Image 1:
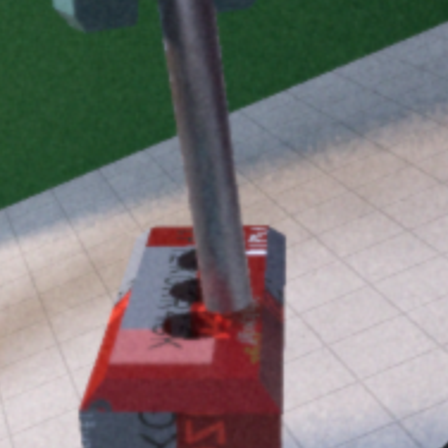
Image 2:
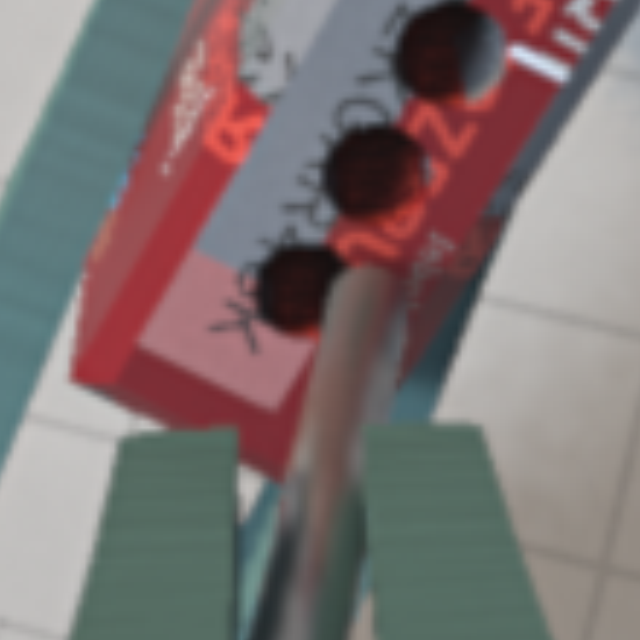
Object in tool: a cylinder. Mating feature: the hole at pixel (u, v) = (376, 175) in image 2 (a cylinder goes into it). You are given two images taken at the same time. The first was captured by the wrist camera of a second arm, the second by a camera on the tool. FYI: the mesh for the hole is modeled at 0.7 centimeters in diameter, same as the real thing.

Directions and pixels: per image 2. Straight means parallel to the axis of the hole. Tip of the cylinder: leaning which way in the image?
Right
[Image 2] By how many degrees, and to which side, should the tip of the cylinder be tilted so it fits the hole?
6.8° to the left
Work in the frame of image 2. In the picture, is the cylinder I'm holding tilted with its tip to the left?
No
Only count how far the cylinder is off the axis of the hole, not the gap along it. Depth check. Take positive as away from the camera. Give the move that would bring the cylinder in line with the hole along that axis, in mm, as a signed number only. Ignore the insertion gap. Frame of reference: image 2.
-8
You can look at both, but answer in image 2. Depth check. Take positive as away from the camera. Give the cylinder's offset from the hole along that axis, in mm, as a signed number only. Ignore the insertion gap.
+8
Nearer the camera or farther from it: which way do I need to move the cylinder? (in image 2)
Nearer the camera.
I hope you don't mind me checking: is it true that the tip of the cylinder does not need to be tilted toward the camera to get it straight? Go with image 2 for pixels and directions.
No
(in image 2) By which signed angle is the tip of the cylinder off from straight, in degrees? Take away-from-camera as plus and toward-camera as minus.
+1.9°
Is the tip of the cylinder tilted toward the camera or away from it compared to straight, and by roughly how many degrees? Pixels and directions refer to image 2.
Away from the camera, 1.9°
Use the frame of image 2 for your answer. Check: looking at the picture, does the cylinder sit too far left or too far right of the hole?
Too far left
